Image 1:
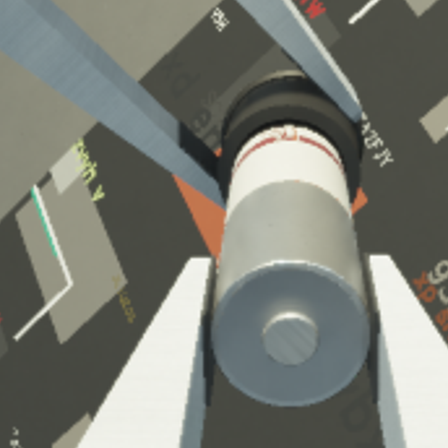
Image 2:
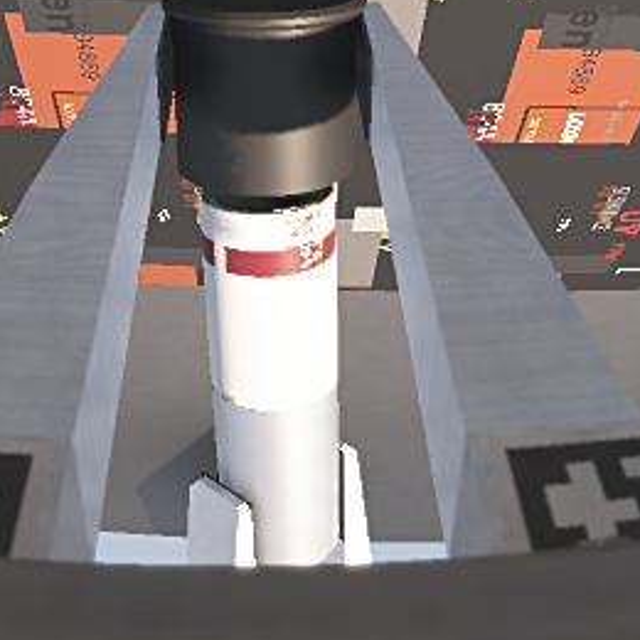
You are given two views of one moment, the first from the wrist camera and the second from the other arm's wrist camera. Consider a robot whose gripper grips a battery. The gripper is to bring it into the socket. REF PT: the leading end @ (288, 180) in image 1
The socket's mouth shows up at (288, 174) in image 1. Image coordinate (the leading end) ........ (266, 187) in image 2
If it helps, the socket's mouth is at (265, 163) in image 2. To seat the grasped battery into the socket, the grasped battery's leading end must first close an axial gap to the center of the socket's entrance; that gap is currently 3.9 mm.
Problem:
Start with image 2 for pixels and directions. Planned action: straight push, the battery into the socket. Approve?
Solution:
Yes. It's lined up and straight, so guide it straight in.
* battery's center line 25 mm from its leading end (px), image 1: (289, 224)
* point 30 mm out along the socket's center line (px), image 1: (283, 226)
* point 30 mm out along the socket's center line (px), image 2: (267, 335)
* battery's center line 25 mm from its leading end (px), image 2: (272, 327)
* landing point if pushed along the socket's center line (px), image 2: (266, 163)
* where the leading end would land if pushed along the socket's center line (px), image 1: (289, 174)
